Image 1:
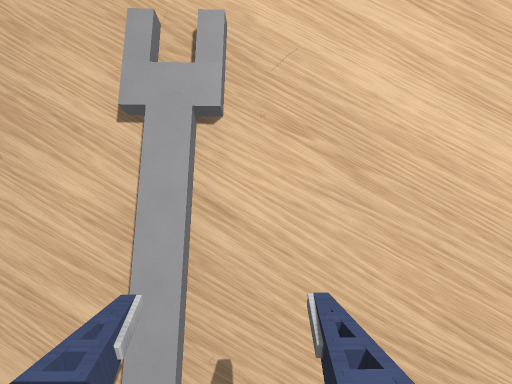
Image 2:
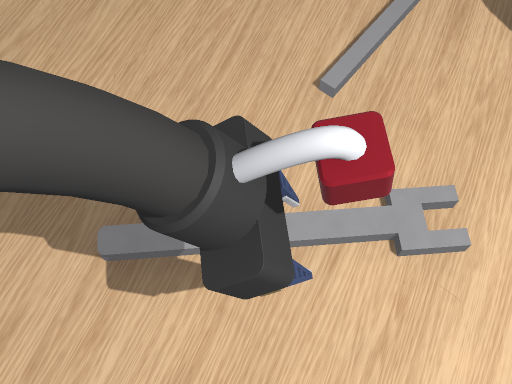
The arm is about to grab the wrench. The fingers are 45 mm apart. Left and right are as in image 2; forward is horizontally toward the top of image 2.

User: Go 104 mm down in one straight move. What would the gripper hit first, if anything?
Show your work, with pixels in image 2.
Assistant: Path of the gripper's tip: [302, 237] to [289, 284]
Height above the table: 94 mm to -10 mm
After 80 mm, a finger hits the wrench at [281, 241].
Answer: The wrench
